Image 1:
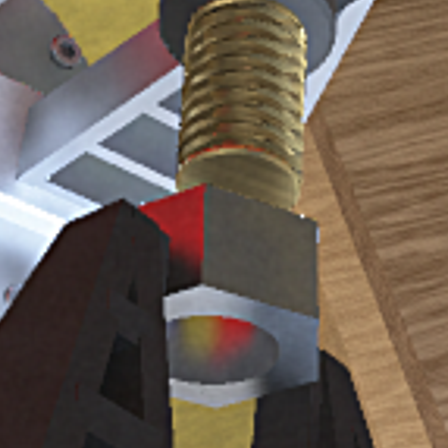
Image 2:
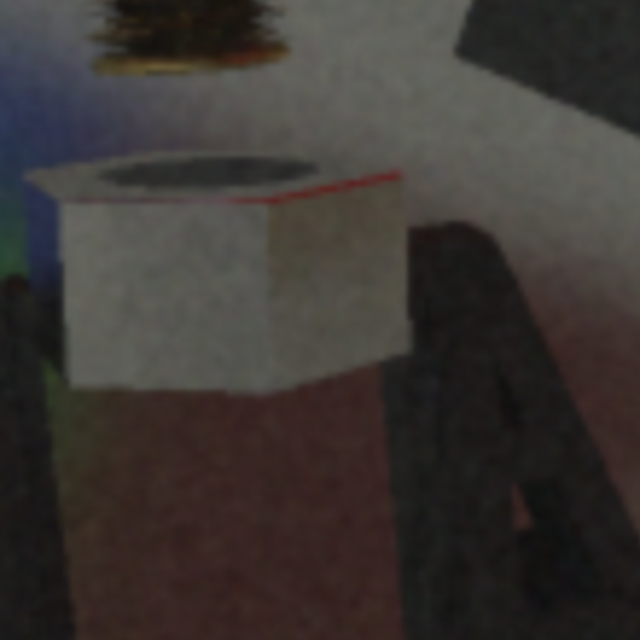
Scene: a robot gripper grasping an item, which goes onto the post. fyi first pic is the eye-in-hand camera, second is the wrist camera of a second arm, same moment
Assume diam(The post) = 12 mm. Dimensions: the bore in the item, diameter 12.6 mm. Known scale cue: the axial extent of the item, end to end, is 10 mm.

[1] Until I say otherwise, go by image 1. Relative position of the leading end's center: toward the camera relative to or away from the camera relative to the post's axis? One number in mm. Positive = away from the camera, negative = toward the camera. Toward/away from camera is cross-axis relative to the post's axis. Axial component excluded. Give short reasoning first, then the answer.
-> Image 1: leading end at (211, 252), post at (238, 190)
Image 2: leading end at (209, 172), post at (191, 66)
Let g be the gap along the axis, d the offset away from image 1's camera, and s the offset to the right in image 1
s ≈ -2.1 mm
In image 1 it looks 5.7 mm out along the axis: 0.81 g + 0.59 d + 0.01 s = 5.7
In image 2 it looks 6.0 mm out along the axis: 1.0 g + 0.06 d - 0.05 s = 6.0
Solving: g = 5.8 mm, d = 1.7 mm
So: +1.7

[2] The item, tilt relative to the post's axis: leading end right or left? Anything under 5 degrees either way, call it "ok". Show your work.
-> Leading end at (211, 252)
10 mm back along its center line: (209, 349)
If it were straight, that would be at (205, 347)
The difference has a component of 4.1 px right
At about 11.36 px/mm, that's 4.1 / 11.36 = 0.4 mm
Its tail end leans asin(0.4 / 10) = 2° that way, so its leading end points left
So: ok
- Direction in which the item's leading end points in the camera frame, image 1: [-0.02, -0.92, 0.40]
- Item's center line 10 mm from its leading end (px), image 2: (215, 345)
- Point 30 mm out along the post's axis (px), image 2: (233, 564)
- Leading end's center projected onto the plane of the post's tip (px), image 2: (200, 69)
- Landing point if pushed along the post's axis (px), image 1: (214, 199)

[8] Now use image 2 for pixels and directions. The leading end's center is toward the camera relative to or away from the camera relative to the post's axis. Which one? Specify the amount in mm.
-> Toward, 2.6 mm

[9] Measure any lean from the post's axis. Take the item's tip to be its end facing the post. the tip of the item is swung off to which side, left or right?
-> right

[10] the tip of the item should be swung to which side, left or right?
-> left
